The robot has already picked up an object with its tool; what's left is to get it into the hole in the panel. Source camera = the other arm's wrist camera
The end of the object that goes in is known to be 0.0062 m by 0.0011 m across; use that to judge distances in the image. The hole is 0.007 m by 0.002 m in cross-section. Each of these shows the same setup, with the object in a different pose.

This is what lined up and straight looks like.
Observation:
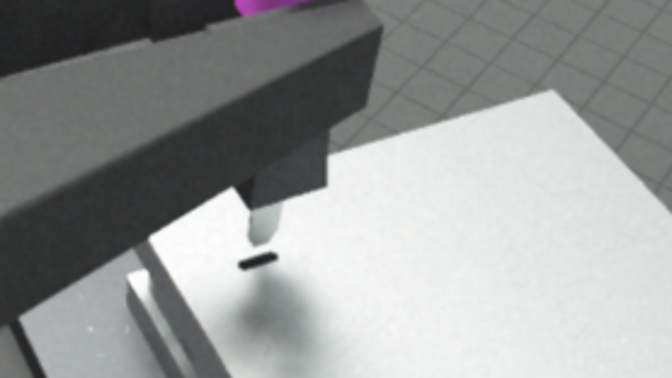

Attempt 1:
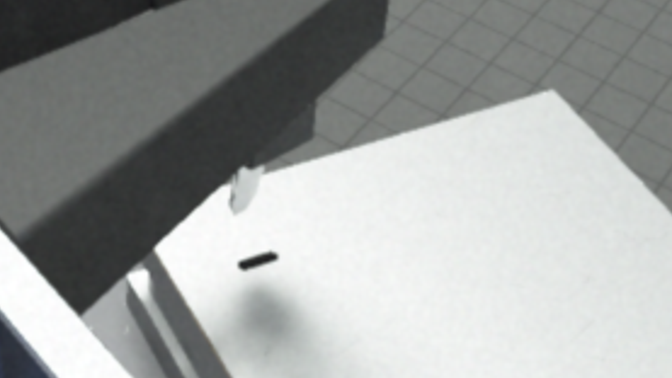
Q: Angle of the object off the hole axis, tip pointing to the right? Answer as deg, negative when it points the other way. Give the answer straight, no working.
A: -3
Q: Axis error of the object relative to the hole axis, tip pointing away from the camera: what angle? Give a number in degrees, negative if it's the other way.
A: -5
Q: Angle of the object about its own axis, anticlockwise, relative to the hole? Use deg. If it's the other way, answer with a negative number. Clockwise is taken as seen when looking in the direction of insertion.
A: 17
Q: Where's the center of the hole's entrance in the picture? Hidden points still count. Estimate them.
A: [257, 260]
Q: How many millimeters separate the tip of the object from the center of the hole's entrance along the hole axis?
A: 10.8 mm

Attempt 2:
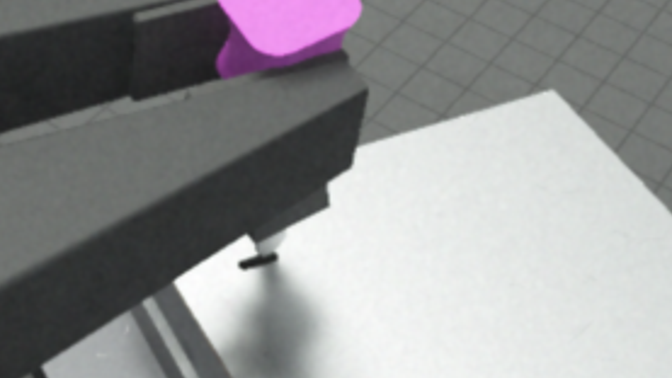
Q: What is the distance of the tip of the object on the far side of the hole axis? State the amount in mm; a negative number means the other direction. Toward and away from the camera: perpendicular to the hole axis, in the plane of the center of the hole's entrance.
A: 1.1
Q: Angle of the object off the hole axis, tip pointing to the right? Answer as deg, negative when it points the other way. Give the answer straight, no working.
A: 3
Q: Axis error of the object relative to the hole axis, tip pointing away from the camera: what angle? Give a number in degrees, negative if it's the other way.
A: 12
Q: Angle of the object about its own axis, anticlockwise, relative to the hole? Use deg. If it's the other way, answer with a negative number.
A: 4
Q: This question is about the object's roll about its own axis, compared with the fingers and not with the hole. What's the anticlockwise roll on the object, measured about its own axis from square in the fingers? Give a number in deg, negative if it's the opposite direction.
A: 4
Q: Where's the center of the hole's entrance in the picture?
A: [257, 260]
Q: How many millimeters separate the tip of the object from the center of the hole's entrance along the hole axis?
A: 1.3 mm

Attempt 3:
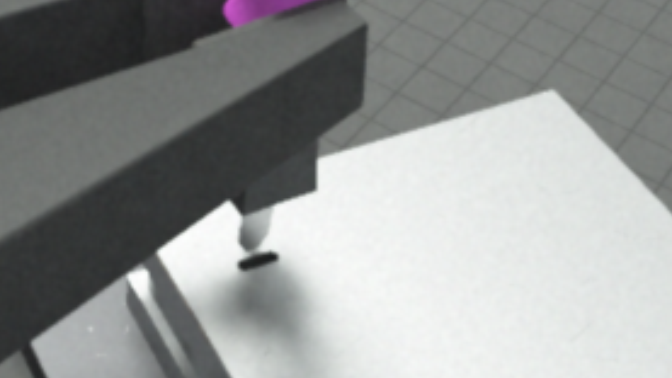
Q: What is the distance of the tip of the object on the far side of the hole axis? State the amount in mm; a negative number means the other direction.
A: 1.9
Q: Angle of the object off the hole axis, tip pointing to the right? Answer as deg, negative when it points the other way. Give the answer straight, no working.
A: 0
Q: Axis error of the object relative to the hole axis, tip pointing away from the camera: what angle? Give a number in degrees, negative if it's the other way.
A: 0
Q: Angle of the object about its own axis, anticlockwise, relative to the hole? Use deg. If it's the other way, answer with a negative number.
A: 2
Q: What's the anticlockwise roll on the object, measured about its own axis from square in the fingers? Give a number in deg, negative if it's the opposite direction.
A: 0
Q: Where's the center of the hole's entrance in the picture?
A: [257, 260]
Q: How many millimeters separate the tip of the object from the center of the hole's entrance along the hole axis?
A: 0.4 mm

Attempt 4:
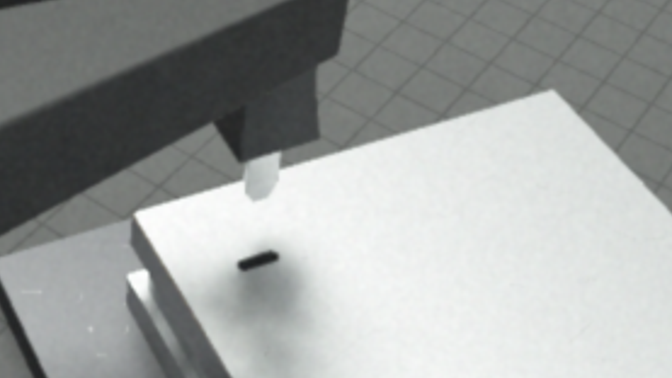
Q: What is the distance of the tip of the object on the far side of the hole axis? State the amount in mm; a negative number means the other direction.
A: 7.3
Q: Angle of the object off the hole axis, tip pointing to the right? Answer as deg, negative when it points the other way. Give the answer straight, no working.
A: 4
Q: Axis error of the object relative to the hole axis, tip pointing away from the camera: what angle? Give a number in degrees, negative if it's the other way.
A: 1
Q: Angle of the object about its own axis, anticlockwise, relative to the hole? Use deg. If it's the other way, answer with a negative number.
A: -2
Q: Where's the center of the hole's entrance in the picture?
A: [257, 260]
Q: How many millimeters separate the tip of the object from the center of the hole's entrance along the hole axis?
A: 6.7 mm
